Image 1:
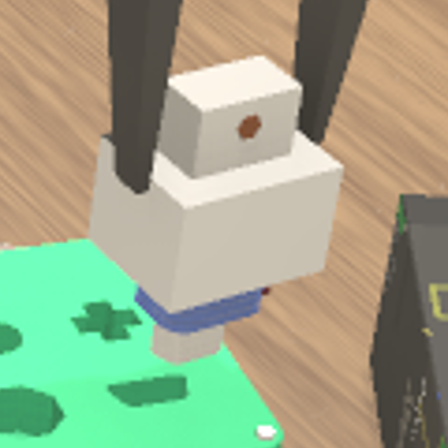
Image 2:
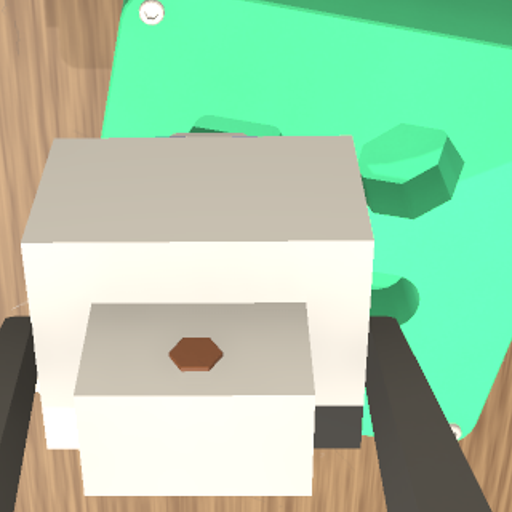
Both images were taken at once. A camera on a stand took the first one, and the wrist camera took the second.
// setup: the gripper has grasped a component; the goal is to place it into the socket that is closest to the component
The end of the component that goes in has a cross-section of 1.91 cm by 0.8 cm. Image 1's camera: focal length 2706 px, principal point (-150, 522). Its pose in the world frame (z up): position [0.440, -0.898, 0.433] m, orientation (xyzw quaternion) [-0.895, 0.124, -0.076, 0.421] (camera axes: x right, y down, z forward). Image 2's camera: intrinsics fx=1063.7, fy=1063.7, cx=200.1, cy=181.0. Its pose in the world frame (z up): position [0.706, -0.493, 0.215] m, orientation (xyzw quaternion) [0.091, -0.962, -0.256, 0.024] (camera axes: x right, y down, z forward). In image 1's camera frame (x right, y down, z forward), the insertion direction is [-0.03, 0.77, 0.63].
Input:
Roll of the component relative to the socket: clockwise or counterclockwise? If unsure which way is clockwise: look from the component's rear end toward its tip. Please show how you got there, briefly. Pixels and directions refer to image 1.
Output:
Across its tip, its midline runs from (159, 359) to (218, 342)
Matched to the socket, that would run from (156, 355) to (222, 346)
So it's rolled about 12° counterclockwise
Final answer: Counterclockwise

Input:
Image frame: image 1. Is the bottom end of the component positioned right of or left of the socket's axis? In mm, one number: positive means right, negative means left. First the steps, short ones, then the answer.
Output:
Tip at (189, 351), socket at (151, 391)
Gap along the axis ≈ 14.8 mm
Pushed straight in, it lands at (182, 399)
Its miss has a component of 32.3 px right
Scale that way ≈ 4.0 px/mm
Offset = 32.3 / 4.0 = 8.1 mm
Final answer: 8.1

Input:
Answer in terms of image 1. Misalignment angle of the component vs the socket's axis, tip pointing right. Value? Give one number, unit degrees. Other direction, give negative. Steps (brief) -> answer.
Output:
Tip at (189, 351)
50 mm back along its center line: (217, 177)
If it were straight, that would be at (212, 178)
The difference has a component of 4.7 px right
At about 4.27 px/mm, that's 4.7 / 4.27 = 1.1 mm
Its rear end leans asin(1.1 / 50) = 1° that way, so its tip points left
Final answer: -1

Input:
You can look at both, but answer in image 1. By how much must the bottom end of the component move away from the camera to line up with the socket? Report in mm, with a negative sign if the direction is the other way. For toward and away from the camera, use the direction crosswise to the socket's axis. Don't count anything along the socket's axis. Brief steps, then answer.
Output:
Image 1: tip at (189, 351), socket at (151, 391)
Image 2: tip at (208, 151), socket at (235, 143)
Let g be the gap along the axis, d the offset away from image 1's camera, and s the offset to the right in image 1
s ≈ 8.1 mm
In image 1 it looks 11.0 mm out along the axis: 0.81 g + 0.59 d = 11.0
In image 2 it looks -5.0 mm across the axis (right is positive): -0.66 d - 0.75 s = -5.0
Solving: g = 14.8 mm, d = -1.6 mm
Final answer: 1.6

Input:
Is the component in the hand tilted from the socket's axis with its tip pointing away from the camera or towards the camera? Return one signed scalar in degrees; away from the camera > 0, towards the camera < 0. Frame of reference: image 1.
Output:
-1
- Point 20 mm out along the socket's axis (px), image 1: (159, 326)
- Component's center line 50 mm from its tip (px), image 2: (201, 318)
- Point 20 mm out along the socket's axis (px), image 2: (239, 195)
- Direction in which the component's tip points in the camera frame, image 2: [0.03, -0.50, 0.87]
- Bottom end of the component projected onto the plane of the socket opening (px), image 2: (208, 115)

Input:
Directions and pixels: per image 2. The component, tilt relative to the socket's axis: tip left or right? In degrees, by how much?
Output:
Right, 2°
